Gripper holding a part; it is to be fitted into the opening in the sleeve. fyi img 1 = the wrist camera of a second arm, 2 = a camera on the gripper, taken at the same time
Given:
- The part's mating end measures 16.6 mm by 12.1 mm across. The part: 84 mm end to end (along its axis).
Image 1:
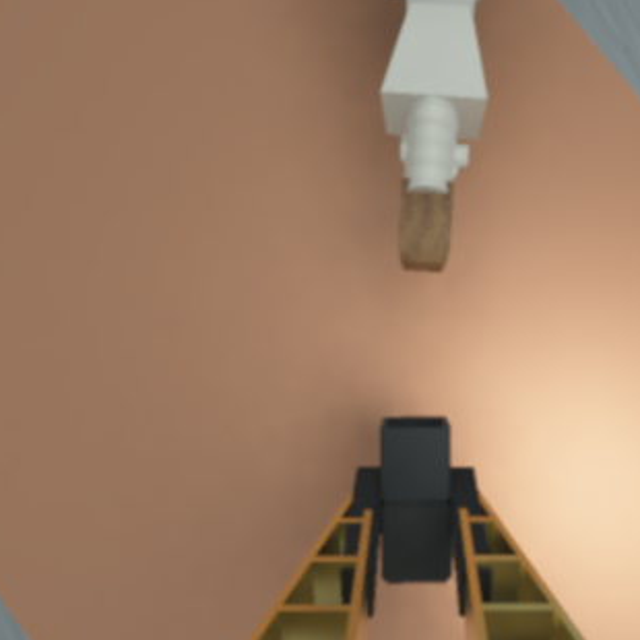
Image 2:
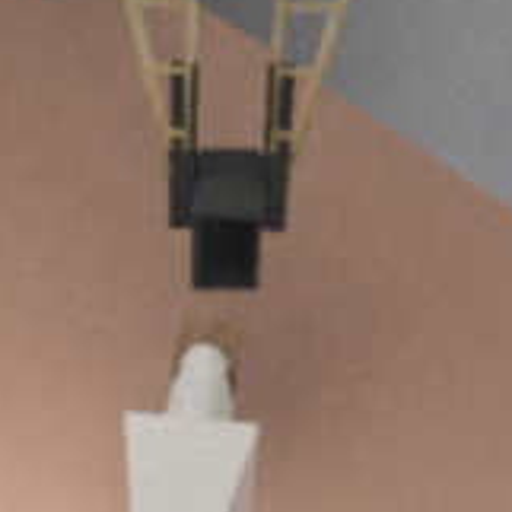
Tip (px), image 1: (422, 267)
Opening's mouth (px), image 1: (415, 421)
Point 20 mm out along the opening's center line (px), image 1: (414, 341)
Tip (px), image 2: (212, 344)
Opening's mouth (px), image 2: (225, 253)
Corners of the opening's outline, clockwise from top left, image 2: (196, 218), (257, 219), (253, 287), (196, 286)
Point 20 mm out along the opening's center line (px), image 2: (224, 298)
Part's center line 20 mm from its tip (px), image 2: (200, 408)
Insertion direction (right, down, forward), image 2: [0.07, -0.66, 0.75]
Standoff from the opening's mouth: 38.0 mm
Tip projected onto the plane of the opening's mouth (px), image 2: (217, 253)
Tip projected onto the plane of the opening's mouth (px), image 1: (423, 421)

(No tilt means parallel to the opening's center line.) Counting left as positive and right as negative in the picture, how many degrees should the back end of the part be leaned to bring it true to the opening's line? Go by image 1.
4°

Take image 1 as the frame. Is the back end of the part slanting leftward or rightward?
It slants rightward.

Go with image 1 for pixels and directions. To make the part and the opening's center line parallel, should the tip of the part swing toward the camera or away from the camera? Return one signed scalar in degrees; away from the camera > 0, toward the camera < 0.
4

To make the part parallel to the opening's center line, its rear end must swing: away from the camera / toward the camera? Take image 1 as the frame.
Toward

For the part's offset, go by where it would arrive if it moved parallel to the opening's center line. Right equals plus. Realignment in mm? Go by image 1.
-2.2 mm

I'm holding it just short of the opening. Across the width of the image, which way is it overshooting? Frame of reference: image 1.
To the right.

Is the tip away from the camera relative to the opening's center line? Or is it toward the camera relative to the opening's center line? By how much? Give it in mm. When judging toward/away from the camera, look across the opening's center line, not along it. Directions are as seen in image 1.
Toward, 0.1 mm

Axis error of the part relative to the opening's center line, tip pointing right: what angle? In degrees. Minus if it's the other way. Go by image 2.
4

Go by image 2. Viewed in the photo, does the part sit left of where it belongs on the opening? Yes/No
Yes

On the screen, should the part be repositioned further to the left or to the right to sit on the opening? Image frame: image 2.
It should be repositioned further to the right.
